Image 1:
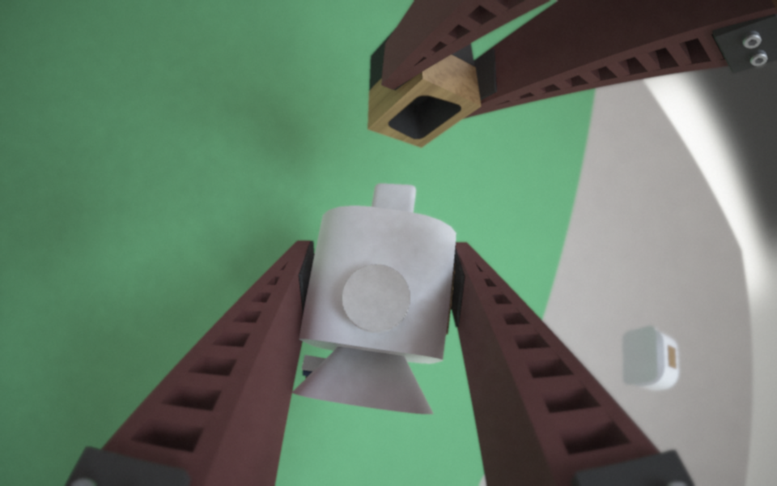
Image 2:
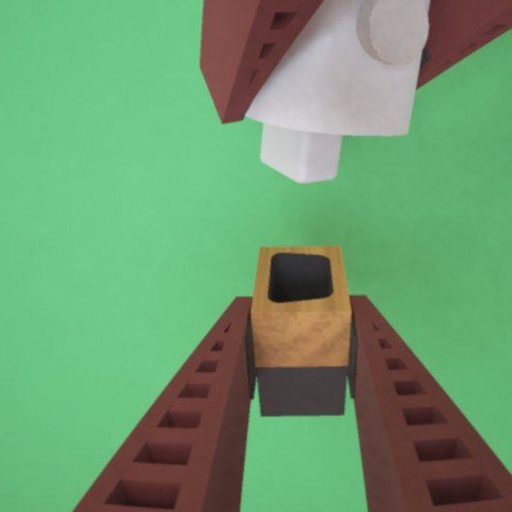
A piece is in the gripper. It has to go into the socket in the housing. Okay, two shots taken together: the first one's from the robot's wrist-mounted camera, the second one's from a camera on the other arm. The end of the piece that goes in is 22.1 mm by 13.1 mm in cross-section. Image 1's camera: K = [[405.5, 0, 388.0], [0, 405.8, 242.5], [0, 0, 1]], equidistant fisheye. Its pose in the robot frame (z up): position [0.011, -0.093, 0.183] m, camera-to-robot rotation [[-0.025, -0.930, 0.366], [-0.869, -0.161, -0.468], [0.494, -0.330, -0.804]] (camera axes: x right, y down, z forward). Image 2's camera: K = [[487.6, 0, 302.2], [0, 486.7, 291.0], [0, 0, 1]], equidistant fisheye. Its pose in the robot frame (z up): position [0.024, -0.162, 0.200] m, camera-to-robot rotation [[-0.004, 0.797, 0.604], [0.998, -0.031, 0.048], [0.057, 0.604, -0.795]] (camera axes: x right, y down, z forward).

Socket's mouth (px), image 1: (422, 117)
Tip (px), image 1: (394, 197)
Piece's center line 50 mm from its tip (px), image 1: (372, 348)
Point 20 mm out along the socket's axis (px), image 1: (424, 171)
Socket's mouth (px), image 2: (300, 275)
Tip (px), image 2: (298, 170)
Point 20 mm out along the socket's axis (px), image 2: (299, 202)
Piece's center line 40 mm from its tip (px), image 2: (317, 19)
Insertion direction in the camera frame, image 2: [0.01, 0.84, 0.55]
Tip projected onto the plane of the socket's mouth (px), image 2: (299, 244)
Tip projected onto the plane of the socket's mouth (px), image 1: (394, 140)

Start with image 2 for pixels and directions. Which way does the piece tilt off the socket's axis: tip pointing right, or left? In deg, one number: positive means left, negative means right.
7

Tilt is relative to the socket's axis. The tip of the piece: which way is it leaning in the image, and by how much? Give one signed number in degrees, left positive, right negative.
7°

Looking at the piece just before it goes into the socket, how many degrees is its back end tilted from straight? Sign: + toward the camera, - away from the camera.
-3°

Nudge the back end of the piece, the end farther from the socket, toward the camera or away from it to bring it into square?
Toward the camera

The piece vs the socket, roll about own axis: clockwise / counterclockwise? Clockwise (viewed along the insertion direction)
Counterclockwise

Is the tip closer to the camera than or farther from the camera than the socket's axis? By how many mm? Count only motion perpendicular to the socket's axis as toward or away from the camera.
Farther, 17 mm

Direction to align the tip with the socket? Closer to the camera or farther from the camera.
Closer

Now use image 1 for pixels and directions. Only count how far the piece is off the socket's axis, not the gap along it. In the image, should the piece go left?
No

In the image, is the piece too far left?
Yes

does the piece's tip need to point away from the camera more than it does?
no
